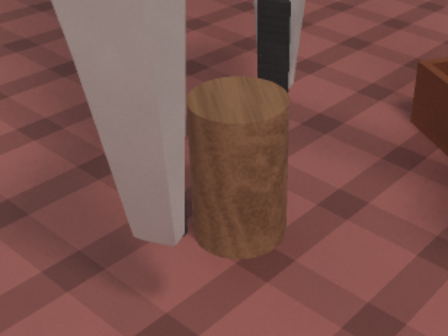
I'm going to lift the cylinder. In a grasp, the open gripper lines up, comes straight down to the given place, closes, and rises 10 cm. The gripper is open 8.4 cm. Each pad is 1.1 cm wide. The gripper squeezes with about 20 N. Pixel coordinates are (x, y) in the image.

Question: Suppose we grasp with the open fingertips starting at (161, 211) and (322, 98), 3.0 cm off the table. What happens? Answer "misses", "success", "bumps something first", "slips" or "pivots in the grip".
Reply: success
